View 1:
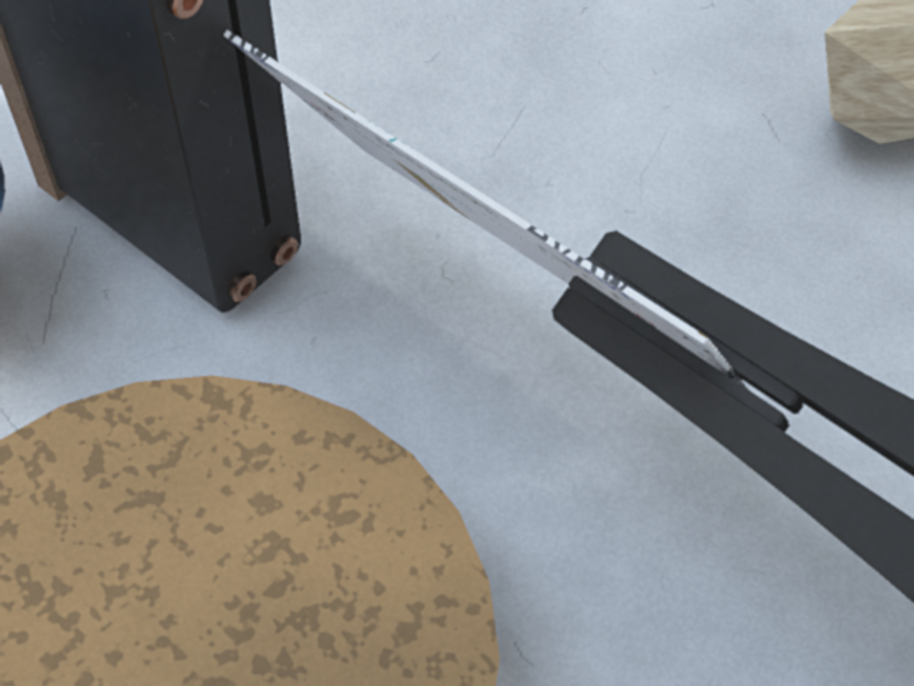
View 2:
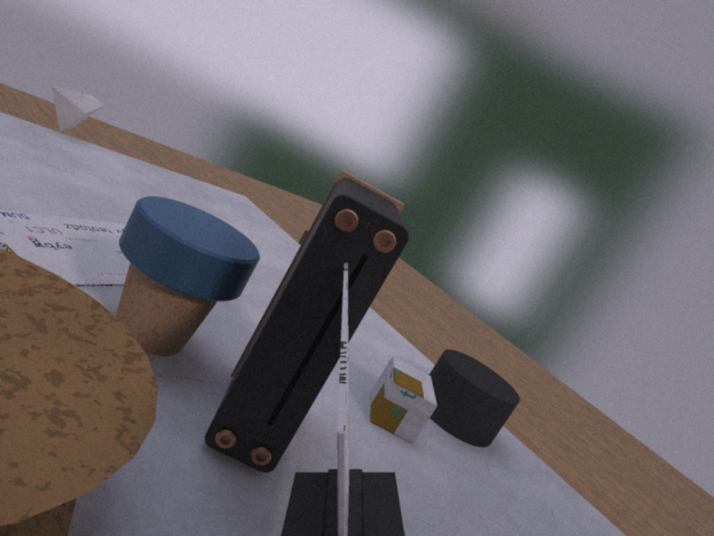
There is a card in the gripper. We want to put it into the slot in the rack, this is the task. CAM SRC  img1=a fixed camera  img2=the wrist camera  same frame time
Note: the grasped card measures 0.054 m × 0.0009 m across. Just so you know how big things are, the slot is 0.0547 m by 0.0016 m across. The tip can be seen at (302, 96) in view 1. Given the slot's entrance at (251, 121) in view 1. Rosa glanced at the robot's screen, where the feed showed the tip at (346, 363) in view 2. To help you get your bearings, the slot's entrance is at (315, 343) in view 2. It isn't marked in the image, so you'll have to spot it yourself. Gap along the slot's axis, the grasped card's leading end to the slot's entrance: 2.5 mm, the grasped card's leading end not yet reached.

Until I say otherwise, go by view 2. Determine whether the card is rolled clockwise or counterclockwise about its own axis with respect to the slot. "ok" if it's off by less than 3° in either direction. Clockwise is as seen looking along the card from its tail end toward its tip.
Counterclockwise
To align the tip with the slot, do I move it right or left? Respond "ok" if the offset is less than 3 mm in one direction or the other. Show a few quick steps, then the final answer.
Tip at (346, 363), slot at (315, 343)
Gap along the axis ≈ 2.5 mm
Pushed straight in, it lands at (346, 359)
Its miss has a component of 32.6 px right
Scale that way ≈ 3.75 px/mm
Offset = 32.6 / 3.75 = 8.7 mm
Final answer: Left
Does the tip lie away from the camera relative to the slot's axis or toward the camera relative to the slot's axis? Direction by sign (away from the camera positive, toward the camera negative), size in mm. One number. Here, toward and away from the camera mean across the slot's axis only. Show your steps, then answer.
View 2: tip at (346, 363), slot at (315, 343)
View 1: tip at (302, 96), slot at (251, 121)
Let g be the gap along the axis, d the offset away from view 2's camera, and s the offset to the right in view 2
s ≈ 8.7 mm
In view 2 it looks 3.6 mm out along the axis: 0.37 g + 0.92 d - 0.07 s = 3.6
In view 1 it looks 4.6 mm out along the axis: 0.84 g + 0.53 d + 0.07 s = 4.6
Solving: g = 2.5 mm, d = 3.6 mm
Final answer: +3.6
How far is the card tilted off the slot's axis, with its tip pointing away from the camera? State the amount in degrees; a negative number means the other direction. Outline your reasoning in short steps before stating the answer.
Tip at (346, 363)
50 mm back along its center line: (345, 469)
If it were straight, that would be at (341, 475)
The difference has a component of 6.3 px toward the camera
At about 4.93 px/mm, that's 6.3 / 4.93 = 1.3 mm
Its tail end leans asin(1.3 / 50) = 1° that way, so its tip points away from the camera
Final answer: +1
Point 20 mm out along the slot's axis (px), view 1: (340, 183)
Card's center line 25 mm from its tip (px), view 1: (415, 169)
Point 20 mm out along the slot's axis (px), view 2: (309, 375)
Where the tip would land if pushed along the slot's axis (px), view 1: (291, 89)
